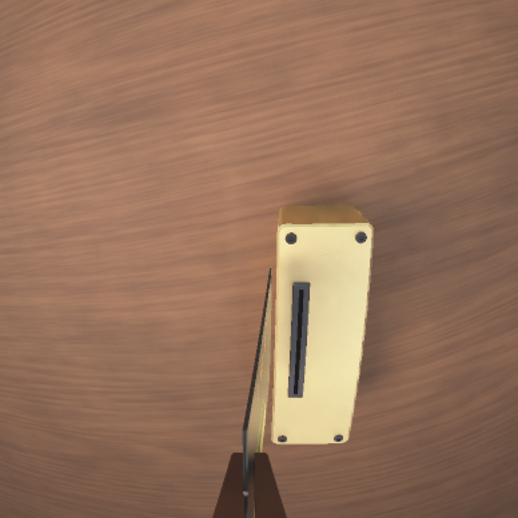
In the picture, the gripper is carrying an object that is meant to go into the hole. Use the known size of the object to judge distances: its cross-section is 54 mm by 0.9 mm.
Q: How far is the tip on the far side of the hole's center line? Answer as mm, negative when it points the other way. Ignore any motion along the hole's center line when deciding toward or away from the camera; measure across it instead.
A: -12.2
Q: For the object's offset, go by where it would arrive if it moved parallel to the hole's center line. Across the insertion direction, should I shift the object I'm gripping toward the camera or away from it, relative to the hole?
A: I should shift it away from the camera.
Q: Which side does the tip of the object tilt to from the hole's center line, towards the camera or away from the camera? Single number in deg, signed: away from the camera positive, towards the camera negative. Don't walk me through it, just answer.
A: -0.3
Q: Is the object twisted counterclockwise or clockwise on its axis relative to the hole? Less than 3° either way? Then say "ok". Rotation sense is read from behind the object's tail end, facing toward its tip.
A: ok
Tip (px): (269, 328)
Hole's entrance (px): (298, 346)
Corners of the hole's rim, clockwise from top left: (299, 290), (303, 290), (297, 393), (293, 393)
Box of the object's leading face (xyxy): [267, 271, 272, 377]
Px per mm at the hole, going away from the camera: 1.9
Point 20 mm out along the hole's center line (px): (299, 373)
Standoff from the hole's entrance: 5.8 mm
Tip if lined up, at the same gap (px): (298, 353)
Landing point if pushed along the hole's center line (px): (270, 322)
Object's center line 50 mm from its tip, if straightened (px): (260, 409)
